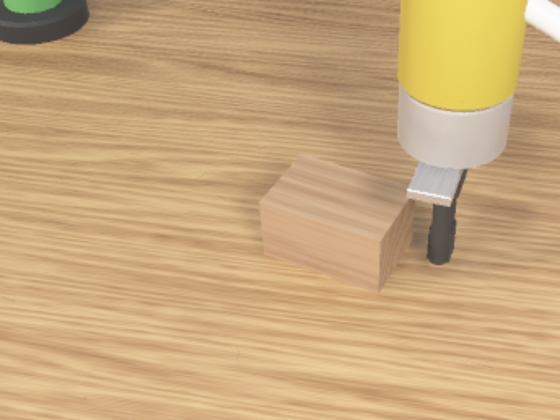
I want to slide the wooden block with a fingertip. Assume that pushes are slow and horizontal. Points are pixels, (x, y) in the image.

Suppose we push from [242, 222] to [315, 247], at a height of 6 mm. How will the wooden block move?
It slides, and turns counterclockwise by about 15° (seen from above).
